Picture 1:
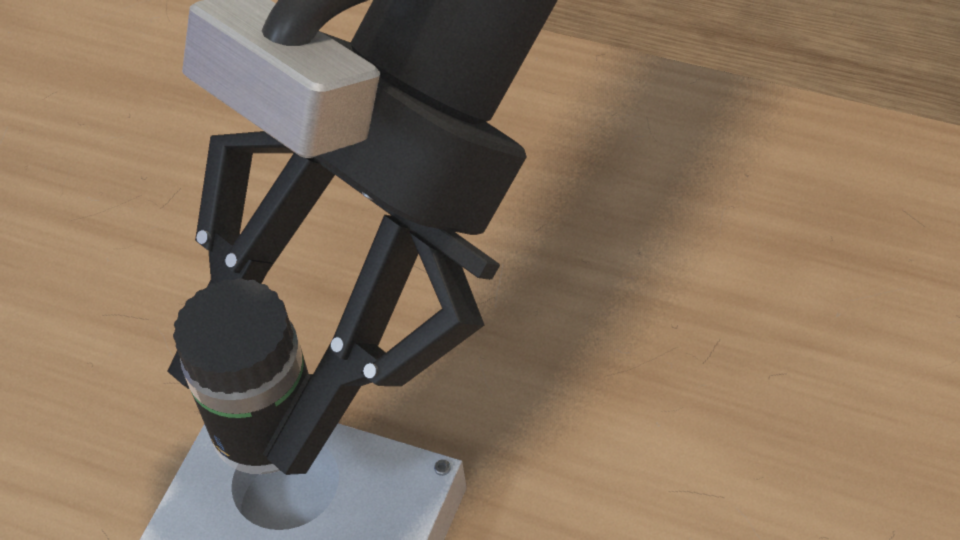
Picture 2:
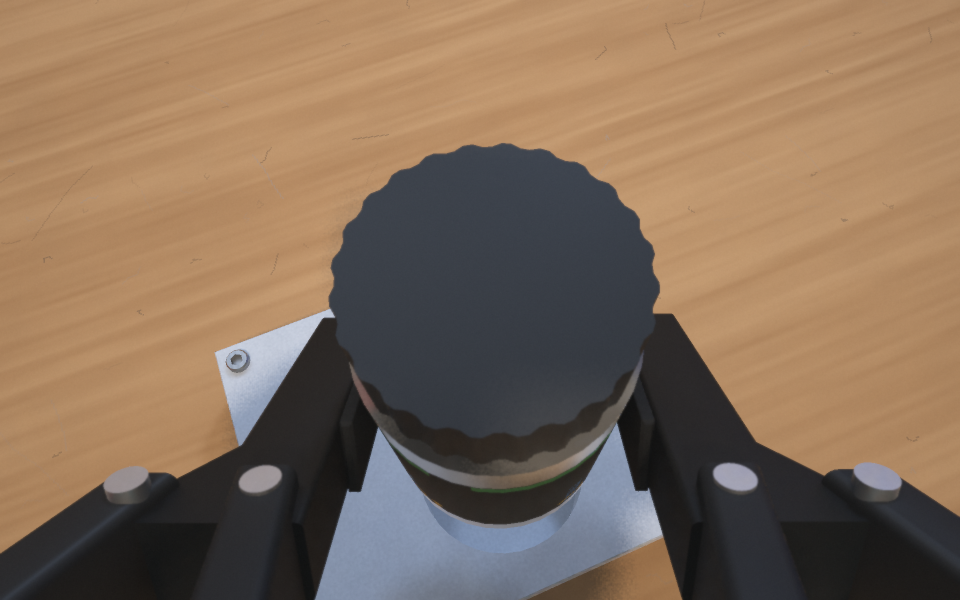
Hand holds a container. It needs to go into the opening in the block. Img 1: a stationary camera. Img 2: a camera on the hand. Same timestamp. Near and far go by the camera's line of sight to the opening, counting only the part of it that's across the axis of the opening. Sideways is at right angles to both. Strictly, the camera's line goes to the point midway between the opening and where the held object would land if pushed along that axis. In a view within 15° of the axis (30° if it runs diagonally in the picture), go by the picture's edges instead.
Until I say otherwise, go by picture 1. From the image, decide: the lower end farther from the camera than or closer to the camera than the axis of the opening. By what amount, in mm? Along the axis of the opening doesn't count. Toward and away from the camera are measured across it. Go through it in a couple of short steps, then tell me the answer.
Lower end at (267, 428), opening at (285, 481)
Gap along the axis ≈ 37.1 mm
Pushed straight in, it lands at (285, 481)
Its miss has a component of 0.2 px closer to the camera
Scale that way ≈ 2.35 px/mm
Offset = 0.2 / 2.35 = 0.1 mm
Answer: 0.1 mm closer
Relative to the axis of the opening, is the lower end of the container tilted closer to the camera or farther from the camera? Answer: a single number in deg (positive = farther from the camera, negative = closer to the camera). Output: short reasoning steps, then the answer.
If it were straight, the container would be seen about 33° from end-on
It's seen about 33° from end-on
Its rear end leans 33 - 33 = 0°
Answer: 0
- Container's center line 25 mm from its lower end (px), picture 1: (253, 390)
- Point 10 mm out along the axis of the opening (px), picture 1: (280, 467)
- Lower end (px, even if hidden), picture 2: (498, 426)
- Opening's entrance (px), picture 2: (500, 466)
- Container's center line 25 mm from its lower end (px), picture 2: (496, 385)
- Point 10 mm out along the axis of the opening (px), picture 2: (500, 457)
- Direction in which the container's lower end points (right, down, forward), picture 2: [0.03, 0.43, 0.90]
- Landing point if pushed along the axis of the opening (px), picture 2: (500, 467)
